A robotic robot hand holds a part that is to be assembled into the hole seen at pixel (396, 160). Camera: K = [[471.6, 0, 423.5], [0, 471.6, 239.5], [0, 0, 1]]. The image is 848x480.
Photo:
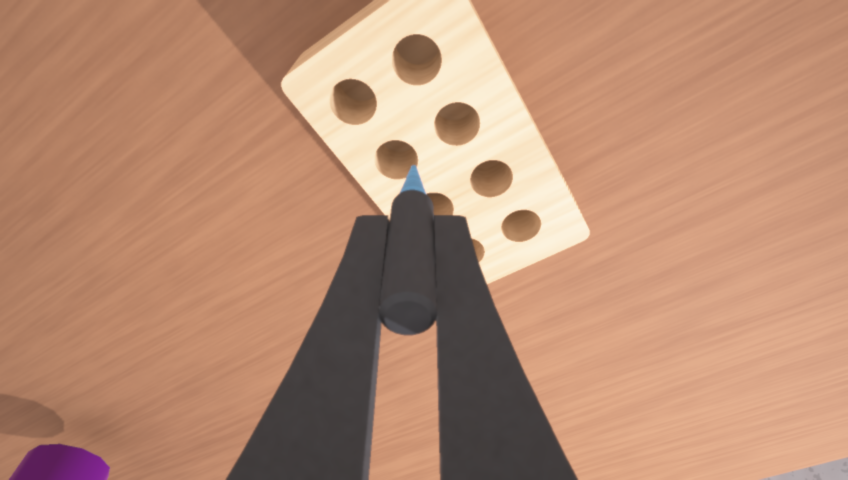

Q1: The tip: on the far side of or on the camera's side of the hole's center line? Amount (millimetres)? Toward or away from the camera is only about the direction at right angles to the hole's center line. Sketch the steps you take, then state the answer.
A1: Tip at (413, 167), hole at (396, 160)
Gap along the axis ≈ 27.2 mm
Pushed straight in, it lands at (415, 125)
Its miss has a component of 36.6 px towards the camera
Scale that way ≈ 2.95 px/mm
Offset = 36.6 / 2.95 = 12.4 mm
Answer: camera's side, 12.4 mm

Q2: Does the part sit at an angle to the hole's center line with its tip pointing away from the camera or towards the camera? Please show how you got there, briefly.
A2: Tip at (413, 167)
50 mm back along its center line: (408, 292)
If it were straight, that would be at (408, 305)
The difference has a component of 12.8 px towards the camera
At about 4.21 px/mm, that's 12.8 / 4.21 = 3.0 mm
Its back end leans asin(3.0 / 50) = 3° that way, so its tip points away from the camera
Answer: away
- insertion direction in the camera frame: [0.00, -0.60, 0.80]
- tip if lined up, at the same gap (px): (391, 206)
